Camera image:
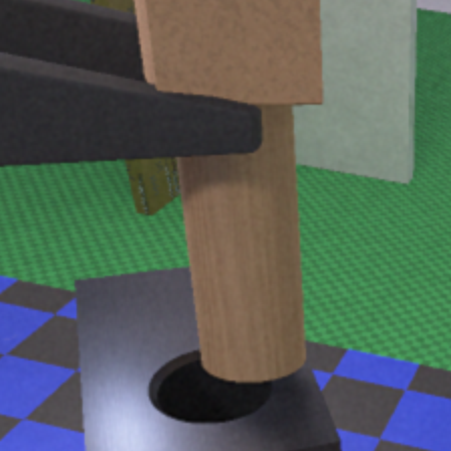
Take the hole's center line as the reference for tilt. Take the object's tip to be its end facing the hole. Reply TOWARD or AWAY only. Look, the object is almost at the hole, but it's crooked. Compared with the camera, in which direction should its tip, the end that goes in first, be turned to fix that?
AWAY
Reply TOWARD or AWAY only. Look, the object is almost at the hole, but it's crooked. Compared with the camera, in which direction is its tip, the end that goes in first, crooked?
TOWARD
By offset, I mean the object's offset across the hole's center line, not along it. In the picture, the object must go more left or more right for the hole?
More left
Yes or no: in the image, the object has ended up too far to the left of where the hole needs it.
No
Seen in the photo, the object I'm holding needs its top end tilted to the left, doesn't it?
Yes
